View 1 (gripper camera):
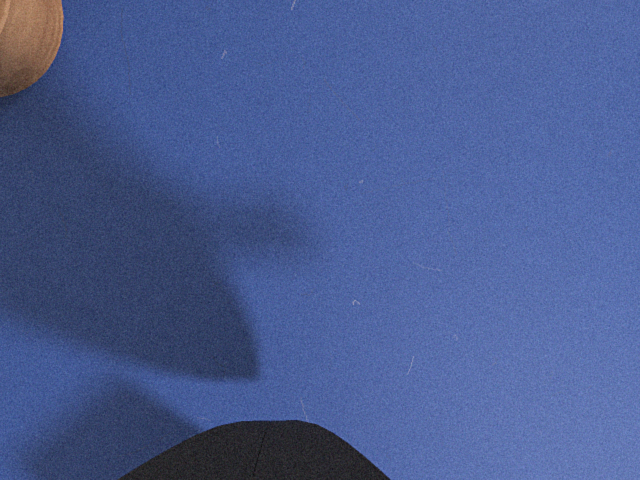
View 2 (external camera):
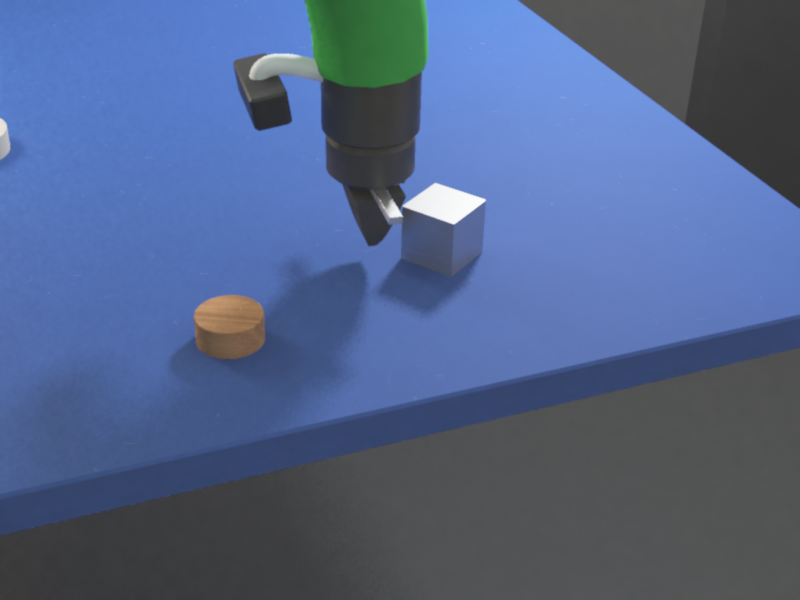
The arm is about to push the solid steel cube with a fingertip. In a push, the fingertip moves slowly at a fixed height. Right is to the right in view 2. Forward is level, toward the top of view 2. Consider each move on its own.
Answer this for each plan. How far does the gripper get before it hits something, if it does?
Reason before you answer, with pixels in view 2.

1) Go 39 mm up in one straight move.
Path of the gripper's tip: (369, 241) to (370, 194)
Height above the table: 13 mm to 52 mm
Nothing is in the way.
Answer: All the way

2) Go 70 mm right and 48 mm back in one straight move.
Path of the gripper's tip: (369, 241) to (468, 278)
Height above the table: 13 mm to 13 mm
After 15 mm, a finger hits the solid steel cube at (402, 206).
Answer: About 15 mm

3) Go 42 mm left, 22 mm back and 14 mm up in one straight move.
Path of the gripper's tip: (369, 241) to (309, 238)
Height above the table: 13 mm to 27 mm
Nothing is in the way.
Answer: All the way
